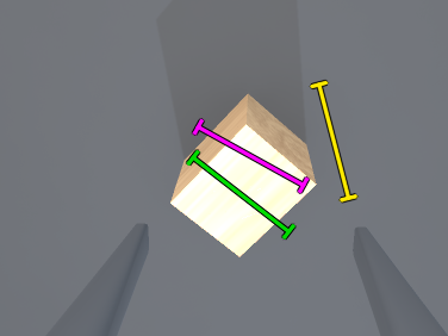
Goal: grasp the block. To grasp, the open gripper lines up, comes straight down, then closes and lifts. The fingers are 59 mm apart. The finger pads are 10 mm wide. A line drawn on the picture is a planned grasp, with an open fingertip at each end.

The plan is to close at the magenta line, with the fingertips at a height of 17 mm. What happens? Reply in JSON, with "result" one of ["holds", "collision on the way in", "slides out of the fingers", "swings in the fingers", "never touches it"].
{"result": "holds"}
